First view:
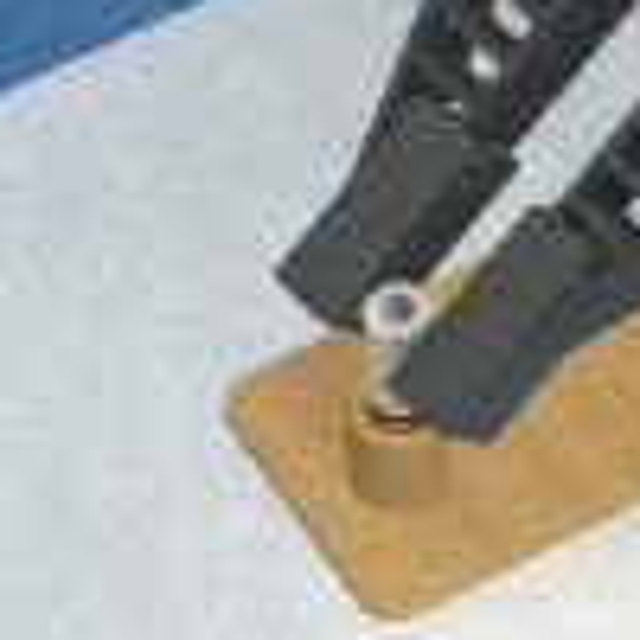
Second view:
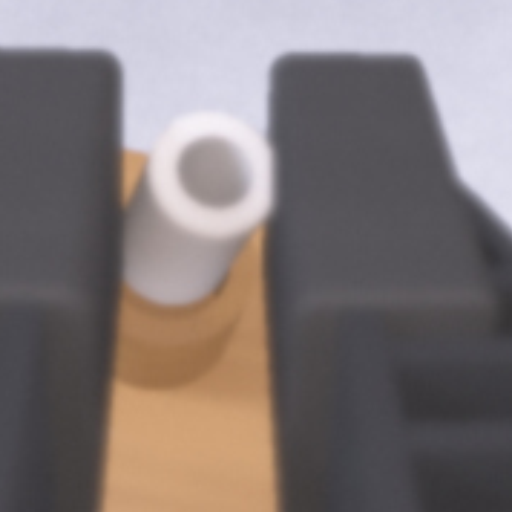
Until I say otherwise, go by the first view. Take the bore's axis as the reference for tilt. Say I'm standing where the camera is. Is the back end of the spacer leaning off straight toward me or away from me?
Away

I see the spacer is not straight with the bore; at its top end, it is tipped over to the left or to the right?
It is tipped to the left.

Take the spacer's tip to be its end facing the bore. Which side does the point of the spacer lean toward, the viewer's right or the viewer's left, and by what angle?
The viewer's right, 4°

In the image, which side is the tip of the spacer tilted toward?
Right
